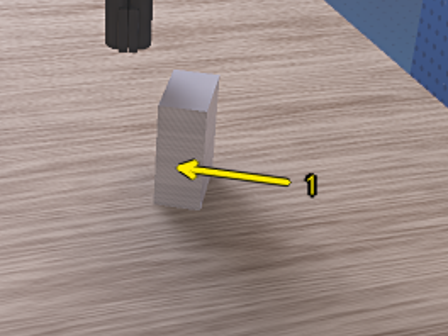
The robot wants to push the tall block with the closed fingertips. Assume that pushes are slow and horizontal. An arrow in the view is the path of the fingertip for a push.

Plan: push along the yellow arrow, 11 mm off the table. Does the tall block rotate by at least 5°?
Yes.
